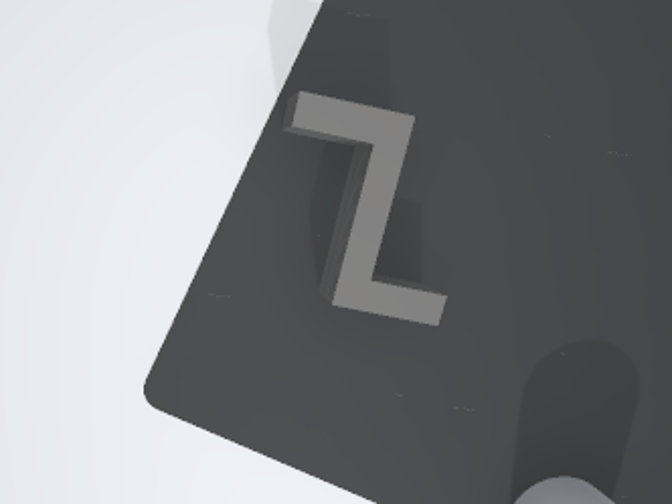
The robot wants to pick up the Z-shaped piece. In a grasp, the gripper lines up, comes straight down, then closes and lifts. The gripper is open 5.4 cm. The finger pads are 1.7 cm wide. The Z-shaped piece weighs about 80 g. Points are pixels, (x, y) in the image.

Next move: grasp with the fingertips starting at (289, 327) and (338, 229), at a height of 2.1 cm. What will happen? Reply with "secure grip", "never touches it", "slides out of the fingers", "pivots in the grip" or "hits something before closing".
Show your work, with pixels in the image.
Way in: a finger hits the Z-shaped piece at (362, 229).
Answer: hits something before closing
